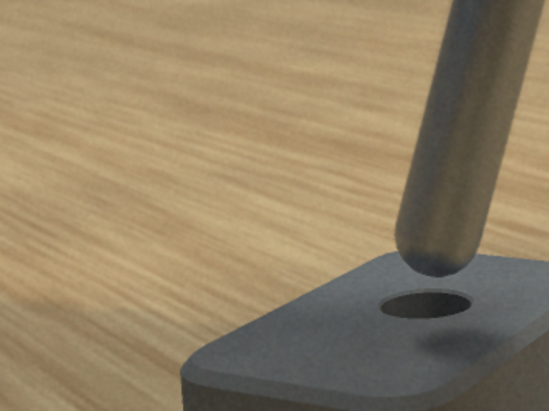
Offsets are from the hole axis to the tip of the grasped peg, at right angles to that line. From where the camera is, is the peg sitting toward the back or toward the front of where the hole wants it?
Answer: front
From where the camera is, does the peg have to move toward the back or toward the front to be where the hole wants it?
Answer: back
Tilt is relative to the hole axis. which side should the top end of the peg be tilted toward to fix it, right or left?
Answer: left
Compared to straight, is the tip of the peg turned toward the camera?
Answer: No
